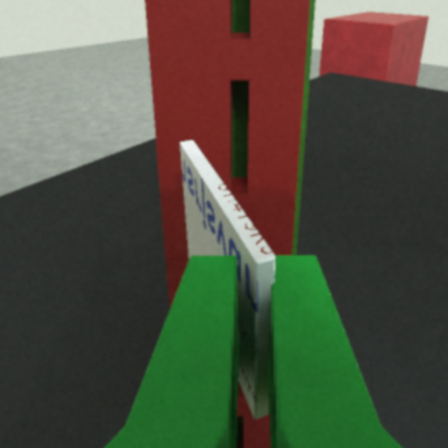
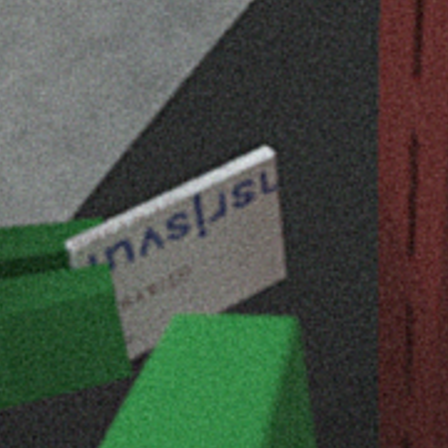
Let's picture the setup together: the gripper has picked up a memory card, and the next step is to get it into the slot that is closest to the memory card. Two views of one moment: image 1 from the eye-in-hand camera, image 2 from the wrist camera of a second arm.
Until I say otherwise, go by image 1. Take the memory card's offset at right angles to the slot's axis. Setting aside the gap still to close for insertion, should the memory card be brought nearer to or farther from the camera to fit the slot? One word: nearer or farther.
nearer
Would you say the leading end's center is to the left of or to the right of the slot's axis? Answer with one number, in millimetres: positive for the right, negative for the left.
-7.0
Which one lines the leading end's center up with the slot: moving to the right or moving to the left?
Right
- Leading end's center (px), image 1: (190, 204)
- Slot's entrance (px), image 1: (239, 140)
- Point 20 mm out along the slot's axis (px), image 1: (235, 185)
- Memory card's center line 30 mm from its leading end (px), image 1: (257, 333)
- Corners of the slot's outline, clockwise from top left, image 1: (230, 79), (249, 80), (247, 193), (230, 193)
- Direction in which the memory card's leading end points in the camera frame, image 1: [-0.38, -0.39, 0.84]
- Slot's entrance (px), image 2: (412, 203)
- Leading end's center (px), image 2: (277, 213)
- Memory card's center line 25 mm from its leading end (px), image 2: (129, 288)
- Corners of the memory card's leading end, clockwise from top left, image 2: (267, 146), (275, 153), (286, 275), (278, 268)
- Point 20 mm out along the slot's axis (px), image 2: (274, 228)
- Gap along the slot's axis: 18.1 mm
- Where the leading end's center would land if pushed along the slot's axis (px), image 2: (396, 192)
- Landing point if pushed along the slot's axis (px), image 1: (202, 160)
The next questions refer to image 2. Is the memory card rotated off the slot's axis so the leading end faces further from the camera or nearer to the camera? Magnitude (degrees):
Further, 16°
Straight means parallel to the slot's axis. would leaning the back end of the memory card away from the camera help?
yes
